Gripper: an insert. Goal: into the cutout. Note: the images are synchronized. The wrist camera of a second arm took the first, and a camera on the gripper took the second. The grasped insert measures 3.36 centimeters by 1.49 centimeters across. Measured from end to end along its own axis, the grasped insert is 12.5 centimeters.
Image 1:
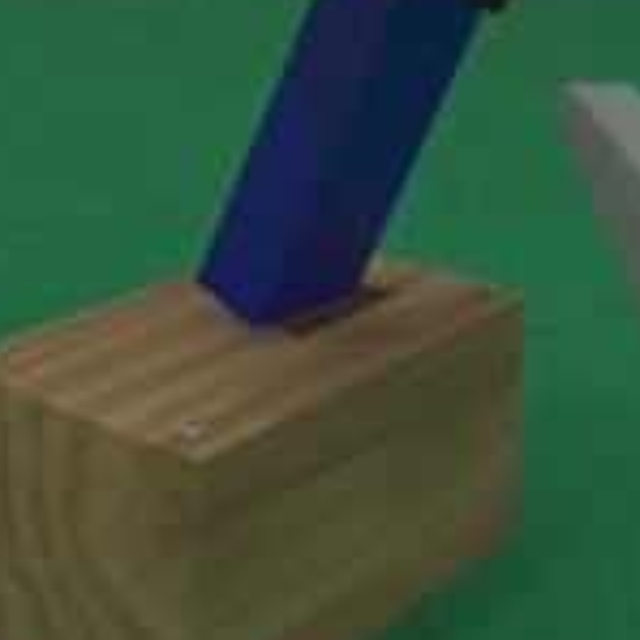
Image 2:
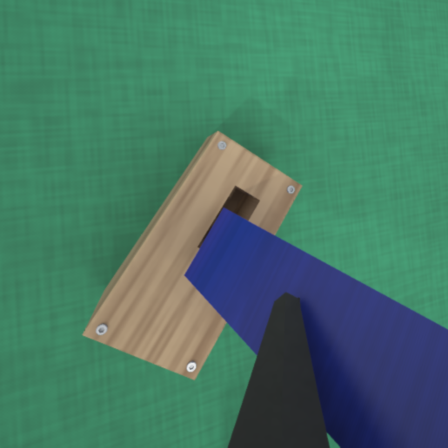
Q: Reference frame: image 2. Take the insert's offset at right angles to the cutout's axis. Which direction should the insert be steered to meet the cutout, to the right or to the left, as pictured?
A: It should be steered to the right.
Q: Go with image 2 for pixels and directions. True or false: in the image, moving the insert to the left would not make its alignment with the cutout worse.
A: False
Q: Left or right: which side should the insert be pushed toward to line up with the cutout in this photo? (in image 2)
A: right
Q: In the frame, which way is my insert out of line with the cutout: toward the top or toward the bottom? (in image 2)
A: bottom
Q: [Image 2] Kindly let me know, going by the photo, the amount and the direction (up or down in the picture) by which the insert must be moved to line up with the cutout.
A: Up, 9 mm
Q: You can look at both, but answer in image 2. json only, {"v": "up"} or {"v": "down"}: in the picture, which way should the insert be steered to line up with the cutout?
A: {"v": "up"}
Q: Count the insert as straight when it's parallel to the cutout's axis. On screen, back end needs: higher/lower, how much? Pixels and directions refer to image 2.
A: Higher, 9°
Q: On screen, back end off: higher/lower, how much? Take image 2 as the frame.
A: Lower, 9°
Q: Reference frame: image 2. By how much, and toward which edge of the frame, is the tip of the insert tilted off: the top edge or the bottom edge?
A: 9° toward the top edge
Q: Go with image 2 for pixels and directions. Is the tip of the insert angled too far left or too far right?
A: Too far left
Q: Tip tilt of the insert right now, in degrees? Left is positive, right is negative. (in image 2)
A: +20°
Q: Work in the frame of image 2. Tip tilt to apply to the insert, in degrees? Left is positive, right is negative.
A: -20°
